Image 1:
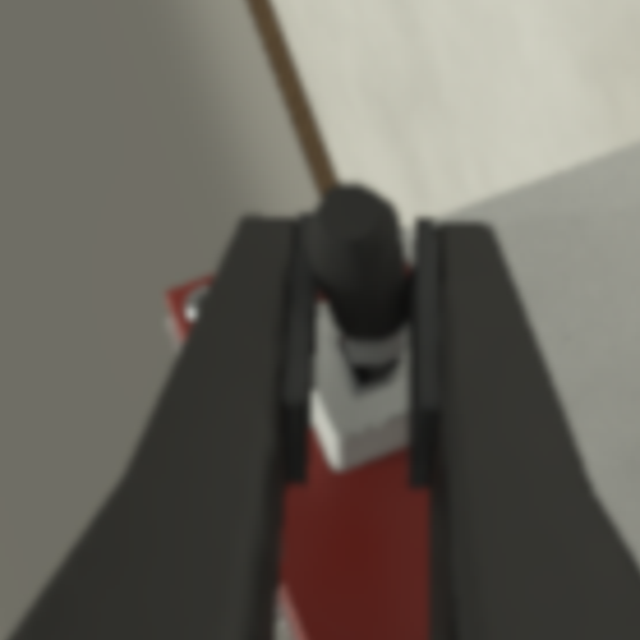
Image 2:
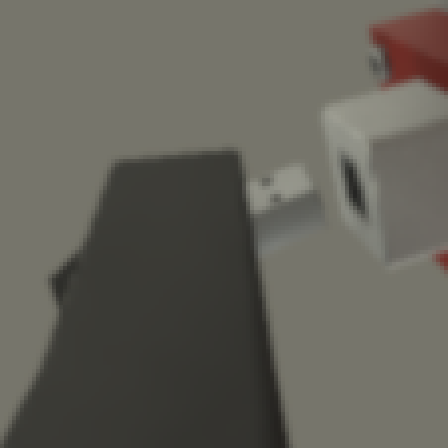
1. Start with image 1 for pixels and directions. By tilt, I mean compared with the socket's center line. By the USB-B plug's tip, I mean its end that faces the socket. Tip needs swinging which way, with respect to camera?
Toward the camera.
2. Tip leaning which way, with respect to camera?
Away from the camera.
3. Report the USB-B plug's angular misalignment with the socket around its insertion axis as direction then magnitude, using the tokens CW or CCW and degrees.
CW 24.8
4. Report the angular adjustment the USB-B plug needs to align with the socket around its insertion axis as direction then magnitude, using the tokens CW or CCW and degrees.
CCW 24.8
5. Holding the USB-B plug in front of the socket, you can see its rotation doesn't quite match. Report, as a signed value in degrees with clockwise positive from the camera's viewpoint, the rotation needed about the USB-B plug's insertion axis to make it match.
-24.8 degrees
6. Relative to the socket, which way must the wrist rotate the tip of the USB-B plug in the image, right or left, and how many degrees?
Left, 5.9 degrees
